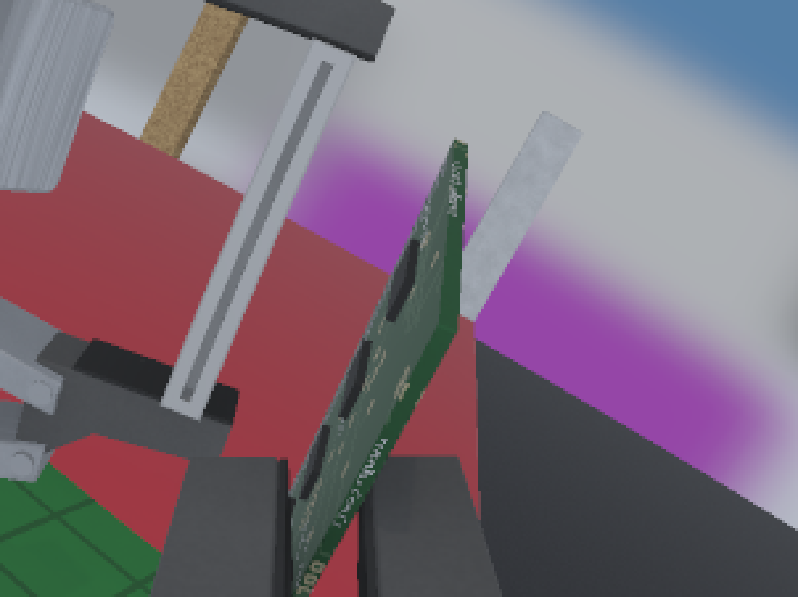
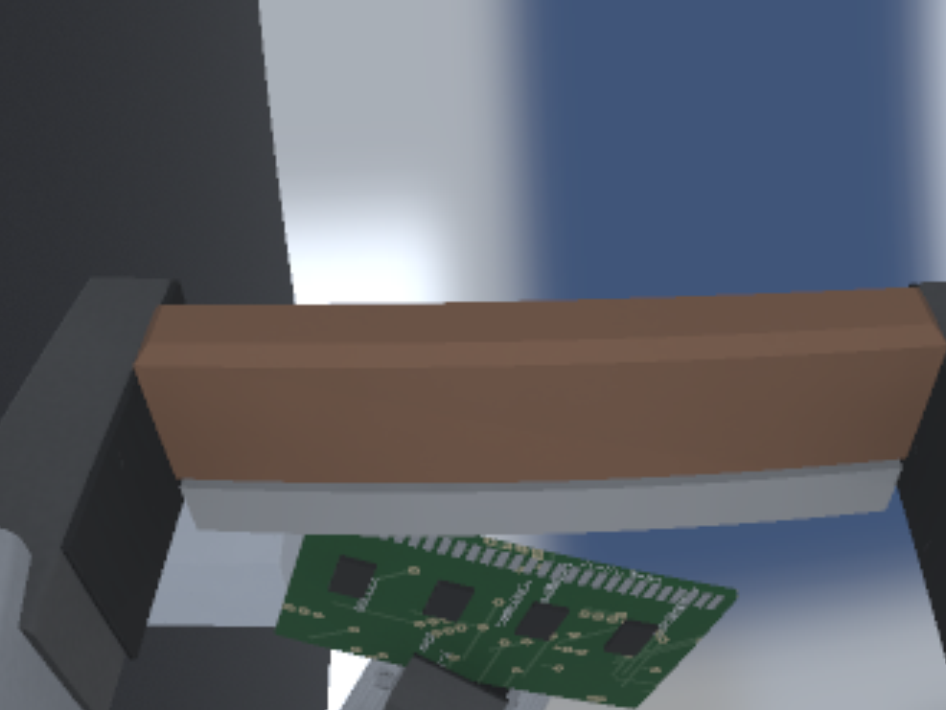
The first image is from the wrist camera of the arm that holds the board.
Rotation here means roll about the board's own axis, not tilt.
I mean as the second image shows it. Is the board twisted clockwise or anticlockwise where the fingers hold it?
Anticlockwise
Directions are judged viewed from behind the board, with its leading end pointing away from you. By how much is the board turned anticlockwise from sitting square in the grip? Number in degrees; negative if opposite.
-19
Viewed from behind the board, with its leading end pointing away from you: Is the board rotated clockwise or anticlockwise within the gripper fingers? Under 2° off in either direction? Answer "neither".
Clockwise
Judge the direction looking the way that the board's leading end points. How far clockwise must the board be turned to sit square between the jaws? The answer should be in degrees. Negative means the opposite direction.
-19
